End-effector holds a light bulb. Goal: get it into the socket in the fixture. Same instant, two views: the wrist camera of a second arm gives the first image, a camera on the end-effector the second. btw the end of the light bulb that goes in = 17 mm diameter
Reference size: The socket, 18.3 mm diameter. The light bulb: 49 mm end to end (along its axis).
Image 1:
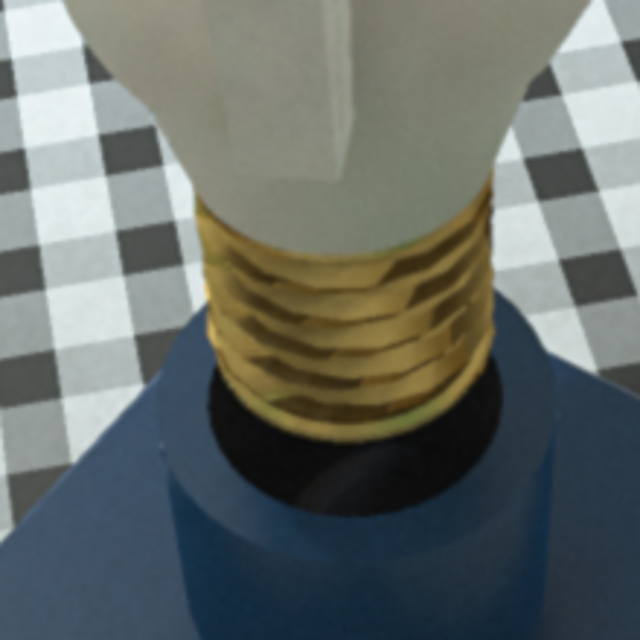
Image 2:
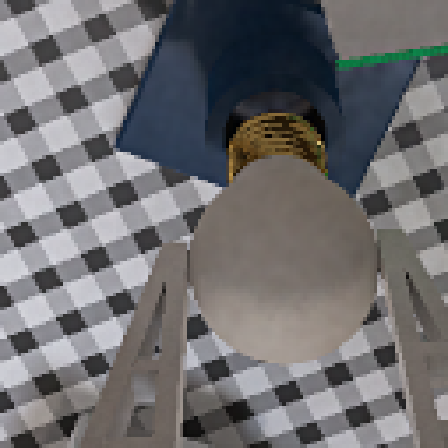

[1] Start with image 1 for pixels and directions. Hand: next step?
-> It's lined up and straight, so slide it straight in.
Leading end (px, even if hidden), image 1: (350, 335)
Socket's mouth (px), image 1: (353, 395)
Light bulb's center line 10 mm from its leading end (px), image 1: (344, 223)
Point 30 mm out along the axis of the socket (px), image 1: (334, 39)
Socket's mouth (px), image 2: (275, 138)
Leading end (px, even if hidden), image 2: (276, 153)
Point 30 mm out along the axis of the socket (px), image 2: (281, 225)
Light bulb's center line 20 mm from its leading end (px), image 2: (280, 212)
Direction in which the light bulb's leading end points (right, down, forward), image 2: [0.01, -0.31, 0.95]
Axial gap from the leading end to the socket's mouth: 5.9 mm
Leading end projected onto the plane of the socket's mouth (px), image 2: (275, 138)
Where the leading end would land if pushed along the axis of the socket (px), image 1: (353, 395)
